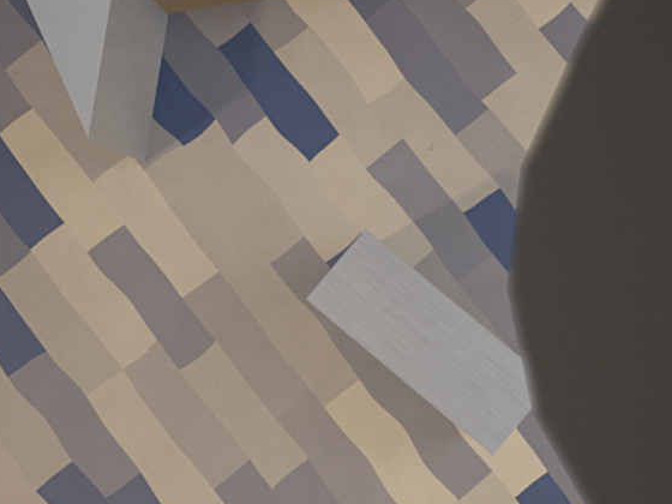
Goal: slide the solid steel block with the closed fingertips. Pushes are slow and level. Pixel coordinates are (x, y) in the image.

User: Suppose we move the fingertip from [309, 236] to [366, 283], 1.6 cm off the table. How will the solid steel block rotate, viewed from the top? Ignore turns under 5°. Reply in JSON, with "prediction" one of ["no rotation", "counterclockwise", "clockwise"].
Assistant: {"prediction": "no rotation"}
